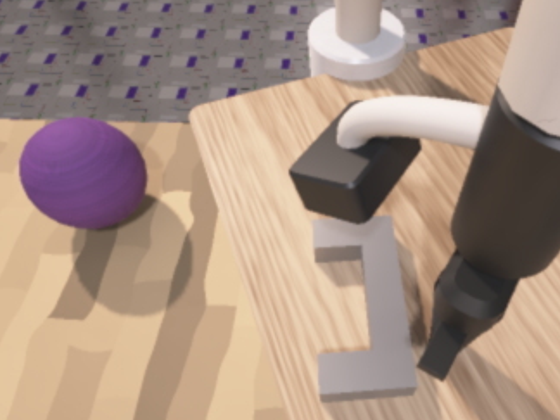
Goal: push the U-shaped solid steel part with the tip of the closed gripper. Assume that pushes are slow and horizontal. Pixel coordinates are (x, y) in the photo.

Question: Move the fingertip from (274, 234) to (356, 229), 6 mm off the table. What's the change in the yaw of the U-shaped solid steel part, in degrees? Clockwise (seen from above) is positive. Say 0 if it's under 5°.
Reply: 23
